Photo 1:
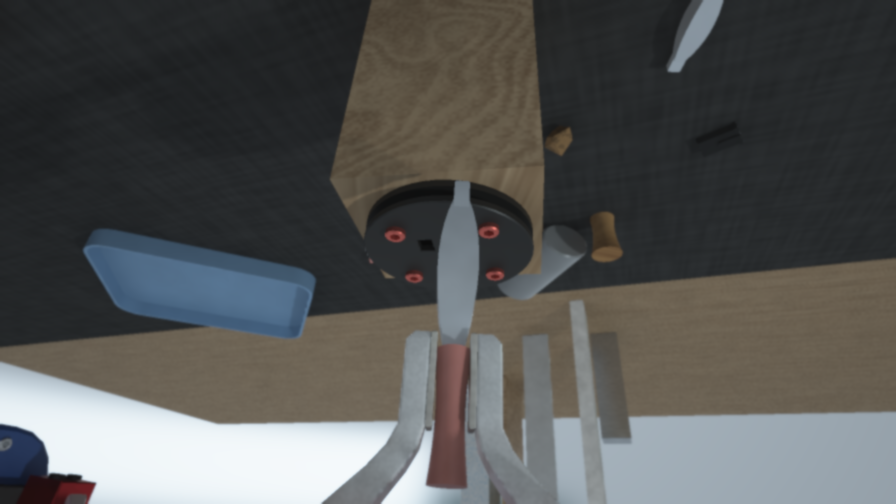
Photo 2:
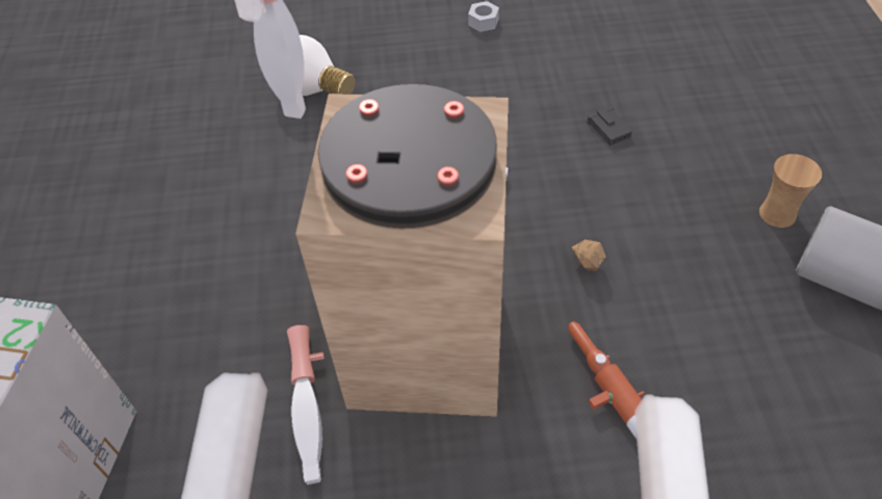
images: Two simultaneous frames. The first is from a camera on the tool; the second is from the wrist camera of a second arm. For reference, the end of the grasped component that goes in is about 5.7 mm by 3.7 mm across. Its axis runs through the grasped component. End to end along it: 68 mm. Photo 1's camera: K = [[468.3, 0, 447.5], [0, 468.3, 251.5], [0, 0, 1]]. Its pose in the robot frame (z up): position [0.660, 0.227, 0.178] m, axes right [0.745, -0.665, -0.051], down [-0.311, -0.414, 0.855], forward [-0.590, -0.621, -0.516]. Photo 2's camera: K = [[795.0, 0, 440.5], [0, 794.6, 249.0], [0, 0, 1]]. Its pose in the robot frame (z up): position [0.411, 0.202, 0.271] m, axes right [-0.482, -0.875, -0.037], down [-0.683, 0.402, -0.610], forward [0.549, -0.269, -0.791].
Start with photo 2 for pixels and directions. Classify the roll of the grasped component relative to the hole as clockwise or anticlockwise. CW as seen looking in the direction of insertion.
clockwise
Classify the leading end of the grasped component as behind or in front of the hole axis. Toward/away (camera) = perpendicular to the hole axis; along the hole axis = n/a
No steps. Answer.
behind
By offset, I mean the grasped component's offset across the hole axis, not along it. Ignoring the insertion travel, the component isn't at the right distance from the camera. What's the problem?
It's too far from the camera.
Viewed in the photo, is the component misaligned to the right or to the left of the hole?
Left
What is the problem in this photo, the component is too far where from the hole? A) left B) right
A
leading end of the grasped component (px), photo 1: (462, 186)
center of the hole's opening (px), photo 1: (426, 245)
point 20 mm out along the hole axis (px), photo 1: (420, 303)
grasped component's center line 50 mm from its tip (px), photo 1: (451, 385)
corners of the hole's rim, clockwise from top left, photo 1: (417, 240), (431, 239), (434, 250), (421, 251)
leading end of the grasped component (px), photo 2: (295, 114)
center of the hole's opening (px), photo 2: (388, 157)
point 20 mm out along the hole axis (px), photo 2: (382, 107)
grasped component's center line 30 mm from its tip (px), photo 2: (275, 35)
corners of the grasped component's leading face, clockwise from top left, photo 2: (289, 109), (304, 111), (300, 118), (286, 116)
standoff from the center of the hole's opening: 0.0023 m
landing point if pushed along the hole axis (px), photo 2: (296, 119)
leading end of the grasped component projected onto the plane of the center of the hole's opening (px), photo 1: (462, 179)
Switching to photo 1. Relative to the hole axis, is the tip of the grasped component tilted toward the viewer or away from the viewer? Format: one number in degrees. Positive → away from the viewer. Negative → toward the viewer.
0
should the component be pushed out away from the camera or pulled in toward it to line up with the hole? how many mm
pushed out away from the camera, 33.3 mm
